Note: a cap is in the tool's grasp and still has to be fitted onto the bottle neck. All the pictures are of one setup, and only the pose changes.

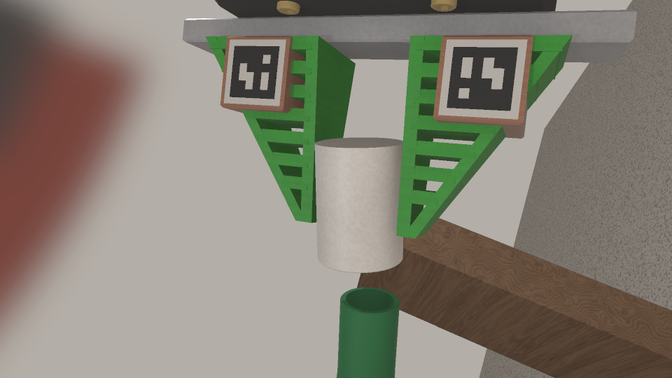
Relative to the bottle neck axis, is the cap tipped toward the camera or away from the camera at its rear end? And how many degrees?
Away, 1 degree
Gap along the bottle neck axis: 11.7 mm

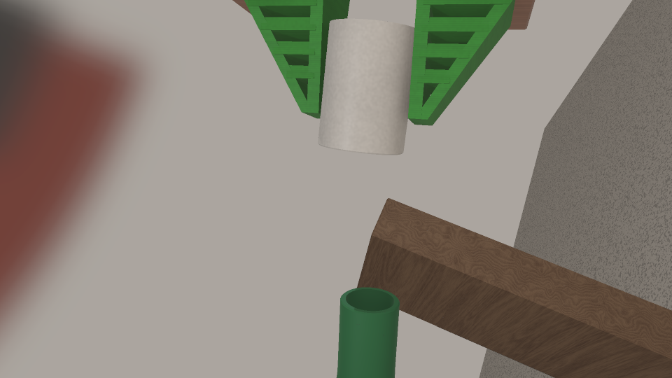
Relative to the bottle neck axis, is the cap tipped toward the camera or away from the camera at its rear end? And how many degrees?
Away, 3 degrees
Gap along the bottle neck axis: 37.3 mm

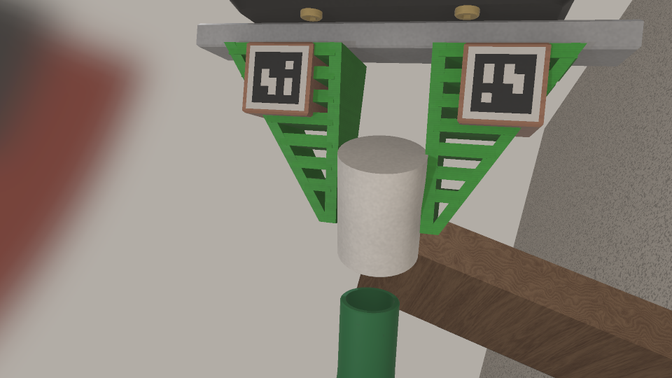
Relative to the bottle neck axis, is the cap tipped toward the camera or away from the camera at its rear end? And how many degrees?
Toward, 16 degrees
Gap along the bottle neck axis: 10.6 mm
